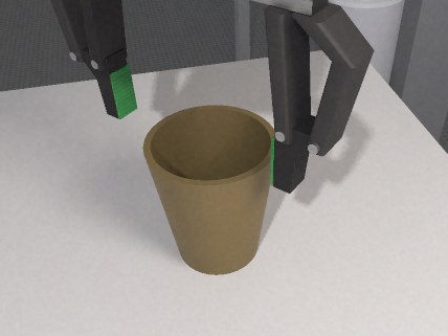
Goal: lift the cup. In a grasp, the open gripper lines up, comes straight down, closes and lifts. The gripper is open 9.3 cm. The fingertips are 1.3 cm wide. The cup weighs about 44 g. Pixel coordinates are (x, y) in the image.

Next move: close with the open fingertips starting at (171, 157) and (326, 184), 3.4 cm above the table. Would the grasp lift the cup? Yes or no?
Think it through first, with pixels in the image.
Way in: clear.
The fingers overlap it by 4.0 cm from their tips.
They meet a corner or a slope.
That's too steep for friction to hold.
Answer: No
